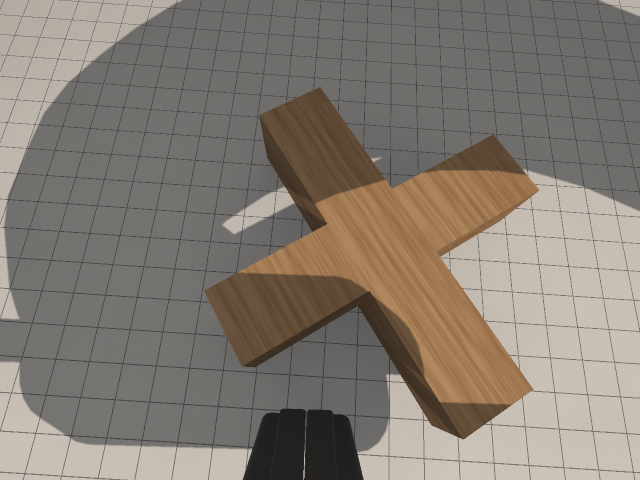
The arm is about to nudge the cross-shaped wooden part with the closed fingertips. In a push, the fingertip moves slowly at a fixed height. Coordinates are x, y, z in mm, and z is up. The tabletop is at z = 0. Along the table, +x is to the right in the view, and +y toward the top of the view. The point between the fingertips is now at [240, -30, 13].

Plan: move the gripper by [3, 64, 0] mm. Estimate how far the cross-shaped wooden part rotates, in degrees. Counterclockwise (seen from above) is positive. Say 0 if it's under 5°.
-42
